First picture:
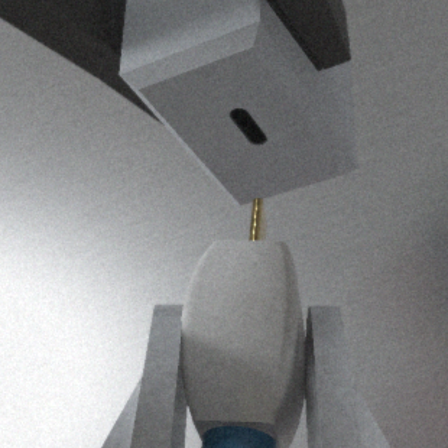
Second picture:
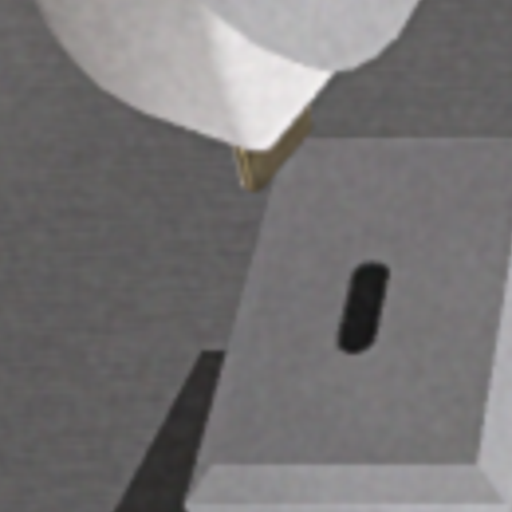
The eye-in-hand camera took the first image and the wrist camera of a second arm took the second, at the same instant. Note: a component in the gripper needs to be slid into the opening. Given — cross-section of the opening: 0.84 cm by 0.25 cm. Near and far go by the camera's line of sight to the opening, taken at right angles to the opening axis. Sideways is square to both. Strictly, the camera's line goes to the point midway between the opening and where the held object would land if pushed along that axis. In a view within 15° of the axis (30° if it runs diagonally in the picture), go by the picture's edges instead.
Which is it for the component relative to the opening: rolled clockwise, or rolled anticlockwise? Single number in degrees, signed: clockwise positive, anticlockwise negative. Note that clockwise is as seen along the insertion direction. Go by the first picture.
+21
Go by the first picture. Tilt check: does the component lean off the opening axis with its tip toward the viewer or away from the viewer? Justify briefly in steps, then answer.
If it were straight, the component would be seen about 55° from end-on
It's seen about 57° from end-on
Its tail end leans 57 - 55 = 2° away from the viewer, so its tip points toward the viewer
=> Toward
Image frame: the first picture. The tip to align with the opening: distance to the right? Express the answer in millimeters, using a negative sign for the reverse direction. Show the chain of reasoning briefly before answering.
Tip at (260, 212), opening at (248, 127)
Gap along the axis ≈ 16.4 mm
Pushed straight in, it lands at (260, 119)
Its miss has a component of 11.5 px to the right
Scale that way ≈ 6.81 px/mm
Offset = 11.5 / 6.81 = 1.7 mm
=> -1.7
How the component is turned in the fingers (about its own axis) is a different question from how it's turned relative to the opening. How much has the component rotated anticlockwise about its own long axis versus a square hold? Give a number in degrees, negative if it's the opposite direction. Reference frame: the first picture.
+7
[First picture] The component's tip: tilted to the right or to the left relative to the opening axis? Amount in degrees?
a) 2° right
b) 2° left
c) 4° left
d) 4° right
d
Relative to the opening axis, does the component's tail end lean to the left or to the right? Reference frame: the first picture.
Left
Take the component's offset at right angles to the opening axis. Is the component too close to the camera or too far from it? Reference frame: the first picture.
Too close
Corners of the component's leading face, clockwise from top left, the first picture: (252, 197), (262, 197), (267, 226), (257, 226)
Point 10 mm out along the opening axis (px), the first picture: (248, 181)
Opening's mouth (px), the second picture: (363, 306)
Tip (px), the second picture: (278, 156)
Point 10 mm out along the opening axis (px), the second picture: (334, 214)
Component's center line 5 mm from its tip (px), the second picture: (267, 103)
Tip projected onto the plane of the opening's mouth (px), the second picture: (331, 313)
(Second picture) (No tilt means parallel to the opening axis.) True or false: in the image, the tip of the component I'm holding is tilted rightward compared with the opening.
False
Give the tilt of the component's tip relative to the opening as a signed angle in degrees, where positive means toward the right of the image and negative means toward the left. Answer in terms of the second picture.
-5°
